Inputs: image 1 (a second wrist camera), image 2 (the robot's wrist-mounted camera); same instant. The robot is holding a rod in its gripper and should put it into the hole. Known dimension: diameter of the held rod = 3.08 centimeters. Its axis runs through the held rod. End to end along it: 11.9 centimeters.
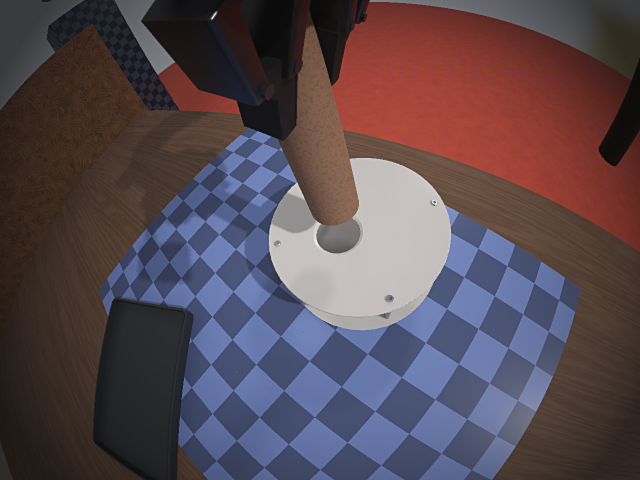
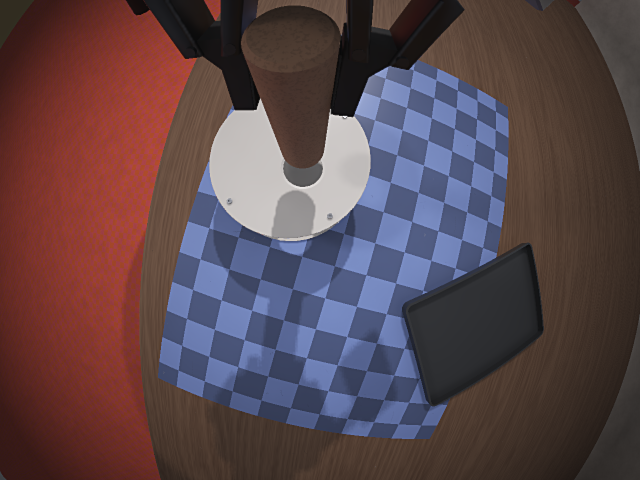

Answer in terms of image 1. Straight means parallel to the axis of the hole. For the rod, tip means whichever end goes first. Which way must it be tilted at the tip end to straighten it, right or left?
left
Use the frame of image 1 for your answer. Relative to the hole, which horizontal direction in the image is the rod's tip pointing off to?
Right
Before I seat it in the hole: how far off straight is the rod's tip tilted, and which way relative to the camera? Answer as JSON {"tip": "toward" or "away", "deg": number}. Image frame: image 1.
{"tip": "toward", "deg": 4}
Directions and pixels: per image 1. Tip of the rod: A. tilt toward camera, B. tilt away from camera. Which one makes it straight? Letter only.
B
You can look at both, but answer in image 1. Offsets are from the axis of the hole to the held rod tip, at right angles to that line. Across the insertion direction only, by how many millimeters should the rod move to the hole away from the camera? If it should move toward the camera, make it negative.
+2 mm
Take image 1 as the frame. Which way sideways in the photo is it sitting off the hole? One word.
right
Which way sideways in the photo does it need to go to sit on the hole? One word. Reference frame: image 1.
left
